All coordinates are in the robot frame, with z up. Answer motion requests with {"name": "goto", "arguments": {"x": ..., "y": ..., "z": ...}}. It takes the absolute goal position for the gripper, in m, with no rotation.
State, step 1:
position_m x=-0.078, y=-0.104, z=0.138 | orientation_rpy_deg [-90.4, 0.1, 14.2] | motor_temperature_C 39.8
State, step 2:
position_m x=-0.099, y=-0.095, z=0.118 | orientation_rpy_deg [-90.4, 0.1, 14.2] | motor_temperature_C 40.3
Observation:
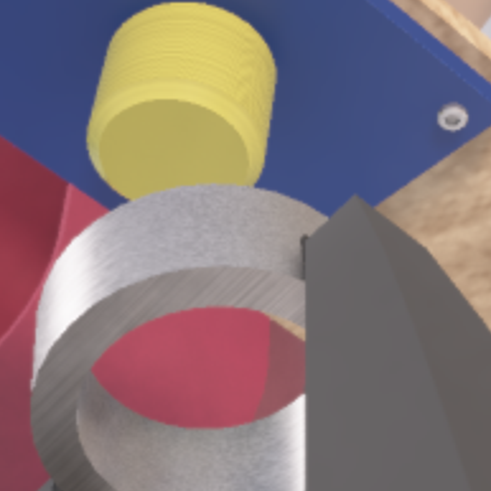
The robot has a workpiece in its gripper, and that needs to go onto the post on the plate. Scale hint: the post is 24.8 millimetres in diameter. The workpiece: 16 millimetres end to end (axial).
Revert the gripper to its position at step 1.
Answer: {"name": "goto", "arguments": {"x": -0.078, "y": -0.104, "z": 0.138}}
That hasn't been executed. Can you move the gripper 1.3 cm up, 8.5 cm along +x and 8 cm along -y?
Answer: {"name": "goto", "arguments": {"x": -0.014, "y": -0.175, "z": 0.131}}
